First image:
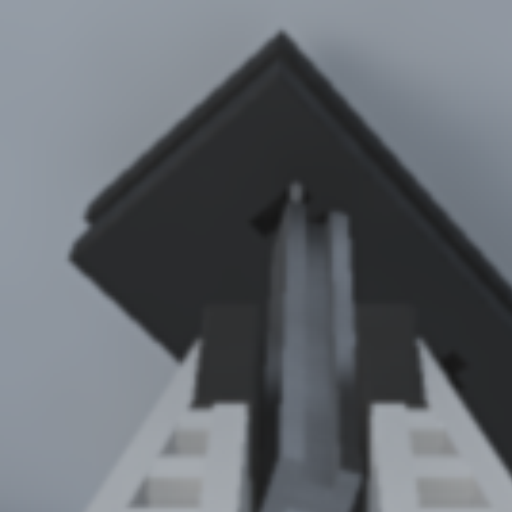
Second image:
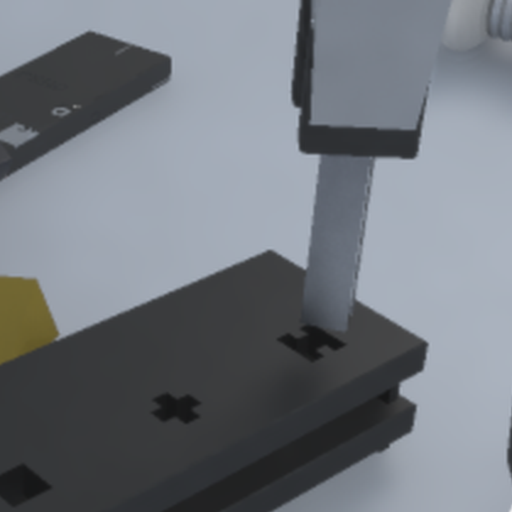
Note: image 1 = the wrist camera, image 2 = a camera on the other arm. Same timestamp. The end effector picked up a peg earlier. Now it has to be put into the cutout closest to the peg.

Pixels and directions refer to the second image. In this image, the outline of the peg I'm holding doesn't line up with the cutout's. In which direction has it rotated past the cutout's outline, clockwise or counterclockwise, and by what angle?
Counterclockwise, 32°.

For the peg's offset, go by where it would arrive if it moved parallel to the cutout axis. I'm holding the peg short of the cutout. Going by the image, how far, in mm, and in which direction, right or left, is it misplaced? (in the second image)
2.4 mm, right

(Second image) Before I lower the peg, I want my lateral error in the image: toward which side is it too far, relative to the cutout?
The right.

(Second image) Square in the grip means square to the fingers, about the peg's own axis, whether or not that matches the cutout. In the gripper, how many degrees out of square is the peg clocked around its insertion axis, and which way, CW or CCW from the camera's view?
16° CW

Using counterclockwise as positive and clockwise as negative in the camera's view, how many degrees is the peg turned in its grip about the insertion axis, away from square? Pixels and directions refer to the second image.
-16°

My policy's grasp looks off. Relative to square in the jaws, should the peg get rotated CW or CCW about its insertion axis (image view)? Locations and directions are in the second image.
CCW

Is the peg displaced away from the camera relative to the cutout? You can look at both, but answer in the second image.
No
